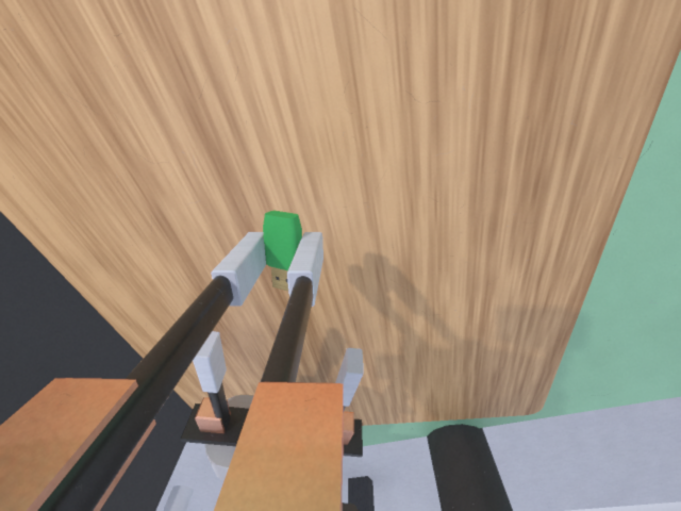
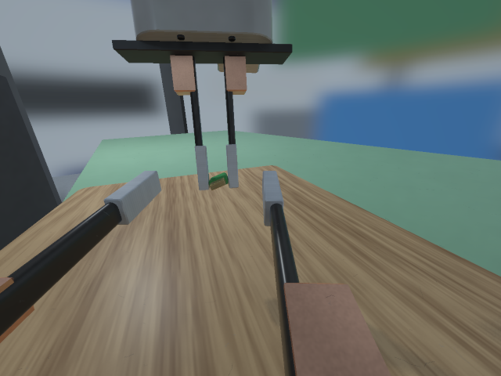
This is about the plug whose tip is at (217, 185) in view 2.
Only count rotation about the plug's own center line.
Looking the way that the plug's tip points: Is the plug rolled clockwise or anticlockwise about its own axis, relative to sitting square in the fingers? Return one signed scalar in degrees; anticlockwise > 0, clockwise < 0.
-20
